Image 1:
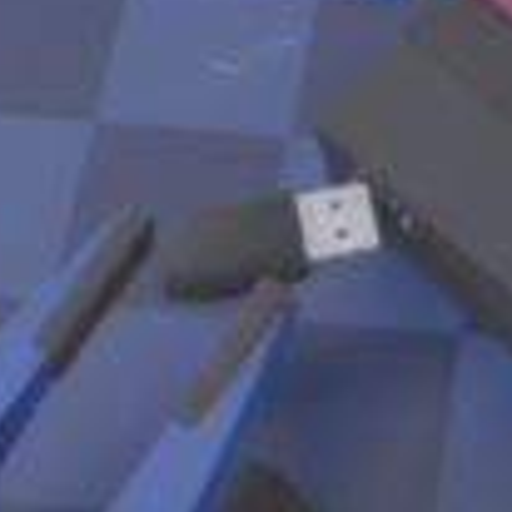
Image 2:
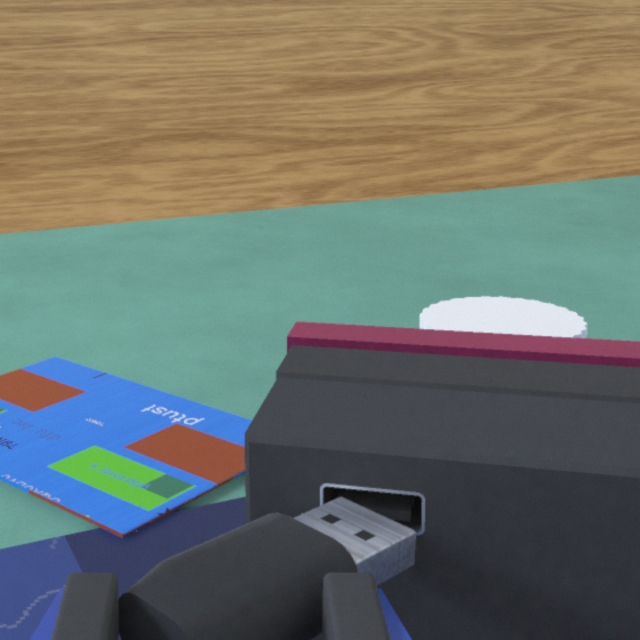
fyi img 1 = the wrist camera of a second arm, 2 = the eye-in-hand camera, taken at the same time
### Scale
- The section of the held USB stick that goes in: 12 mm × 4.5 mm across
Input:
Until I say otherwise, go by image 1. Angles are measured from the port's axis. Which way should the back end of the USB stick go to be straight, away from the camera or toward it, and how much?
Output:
Toward the camera, 13 degrees.
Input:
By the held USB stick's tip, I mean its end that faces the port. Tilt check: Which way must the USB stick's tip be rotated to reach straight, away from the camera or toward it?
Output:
The tip must be rotated 13° away from the camera.
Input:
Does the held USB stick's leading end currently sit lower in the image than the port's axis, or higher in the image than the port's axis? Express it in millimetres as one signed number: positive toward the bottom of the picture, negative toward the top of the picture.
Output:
1
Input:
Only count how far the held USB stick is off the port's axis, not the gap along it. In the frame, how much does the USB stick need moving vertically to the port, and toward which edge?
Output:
1 mm, toward the top edge
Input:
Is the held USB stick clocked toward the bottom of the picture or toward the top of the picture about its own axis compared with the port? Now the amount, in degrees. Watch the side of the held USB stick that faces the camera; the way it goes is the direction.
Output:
Down, 1°
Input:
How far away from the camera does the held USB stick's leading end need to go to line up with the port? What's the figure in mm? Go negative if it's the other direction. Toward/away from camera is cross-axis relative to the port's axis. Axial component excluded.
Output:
0
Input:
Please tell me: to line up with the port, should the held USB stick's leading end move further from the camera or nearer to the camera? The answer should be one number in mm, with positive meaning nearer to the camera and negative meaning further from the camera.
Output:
0
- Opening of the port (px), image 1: (383, 199)
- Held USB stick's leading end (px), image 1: (373, 218)
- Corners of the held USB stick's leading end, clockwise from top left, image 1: (365, 181), (379, 243), (382, 255), (368, 193)
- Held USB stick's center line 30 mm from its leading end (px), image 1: (193, 257)
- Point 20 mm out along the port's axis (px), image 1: (294, 279)
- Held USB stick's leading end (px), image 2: (377, 529)
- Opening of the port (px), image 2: (371, 509)
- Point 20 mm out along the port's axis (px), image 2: (349, 596)
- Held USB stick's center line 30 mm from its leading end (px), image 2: (193, 621)
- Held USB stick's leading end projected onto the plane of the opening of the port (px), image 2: (380, 516)
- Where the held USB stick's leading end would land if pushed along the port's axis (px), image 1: (388, 205)
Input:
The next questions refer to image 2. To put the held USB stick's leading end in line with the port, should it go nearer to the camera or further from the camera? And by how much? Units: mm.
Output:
Nearer, 1 mm
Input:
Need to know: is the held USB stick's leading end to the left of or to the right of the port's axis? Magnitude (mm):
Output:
Right, 1 mm
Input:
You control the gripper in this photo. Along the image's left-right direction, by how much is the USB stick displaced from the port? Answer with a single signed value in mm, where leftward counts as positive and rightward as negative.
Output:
-1 mm
